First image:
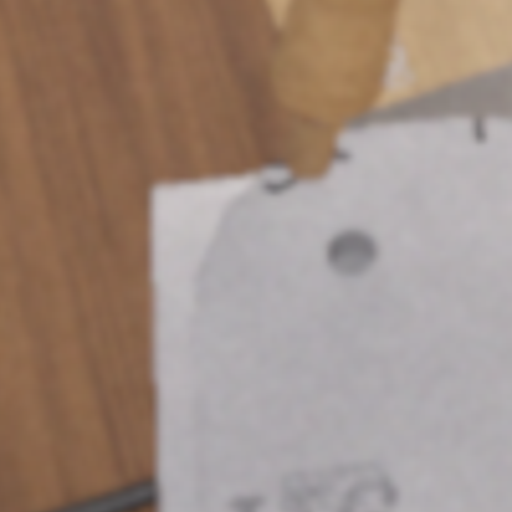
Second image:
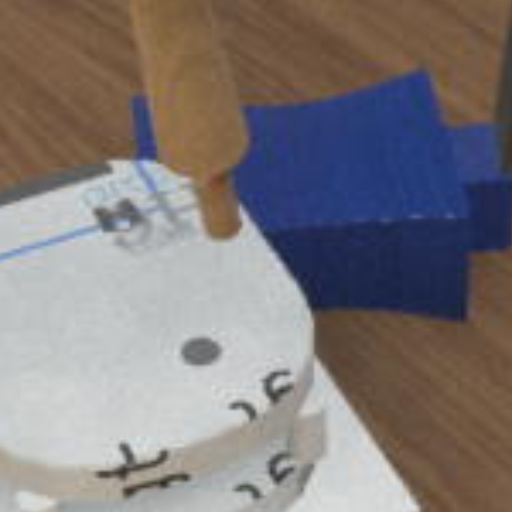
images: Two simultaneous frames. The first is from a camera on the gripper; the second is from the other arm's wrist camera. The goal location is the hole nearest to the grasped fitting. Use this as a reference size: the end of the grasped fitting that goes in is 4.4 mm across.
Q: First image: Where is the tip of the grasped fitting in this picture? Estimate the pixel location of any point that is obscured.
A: (308, 162)
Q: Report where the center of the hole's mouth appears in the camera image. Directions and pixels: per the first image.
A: (351, 252)
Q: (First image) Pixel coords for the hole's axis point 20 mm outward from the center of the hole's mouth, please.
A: (348, 166)
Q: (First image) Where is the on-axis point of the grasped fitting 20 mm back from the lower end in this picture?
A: (337, 33)
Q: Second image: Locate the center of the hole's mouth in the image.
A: (201, 351)
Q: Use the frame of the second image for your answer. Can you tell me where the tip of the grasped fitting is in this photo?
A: (223, 226)
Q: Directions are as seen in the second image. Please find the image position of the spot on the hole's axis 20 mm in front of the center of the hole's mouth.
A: (190, 225)
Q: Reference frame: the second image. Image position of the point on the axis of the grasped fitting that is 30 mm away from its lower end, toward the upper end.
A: (177, 40)
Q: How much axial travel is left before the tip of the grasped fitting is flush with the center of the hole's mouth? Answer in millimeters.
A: 19.2 mm
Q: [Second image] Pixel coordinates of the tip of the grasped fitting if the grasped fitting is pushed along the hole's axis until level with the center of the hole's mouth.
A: (231, 348)
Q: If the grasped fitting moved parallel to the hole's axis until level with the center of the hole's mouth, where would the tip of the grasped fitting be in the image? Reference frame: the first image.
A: (314, 245)
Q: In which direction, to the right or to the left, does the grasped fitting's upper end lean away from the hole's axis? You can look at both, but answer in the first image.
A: Right
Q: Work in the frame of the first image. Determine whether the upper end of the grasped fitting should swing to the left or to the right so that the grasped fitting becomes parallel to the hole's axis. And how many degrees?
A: Left, 9.1°
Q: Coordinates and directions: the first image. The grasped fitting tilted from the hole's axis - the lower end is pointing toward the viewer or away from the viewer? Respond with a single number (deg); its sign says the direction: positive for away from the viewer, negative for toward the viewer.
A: -7.0
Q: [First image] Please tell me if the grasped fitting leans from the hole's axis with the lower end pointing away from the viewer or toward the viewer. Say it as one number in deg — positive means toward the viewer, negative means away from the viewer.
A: 7.0
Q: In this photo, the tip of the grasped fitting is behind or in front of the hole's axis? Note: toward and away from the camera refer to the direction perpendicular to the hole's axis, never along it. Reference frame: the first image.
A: Behind
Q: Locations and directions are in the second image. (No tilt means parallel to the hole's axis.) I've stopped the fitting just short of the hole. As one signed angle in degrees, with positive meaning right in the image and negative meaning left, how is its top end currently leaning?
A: -6.4°
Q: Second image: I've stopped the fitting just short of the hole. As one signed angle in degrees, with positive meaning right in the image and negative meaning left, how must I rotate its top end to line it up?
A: 6.4°
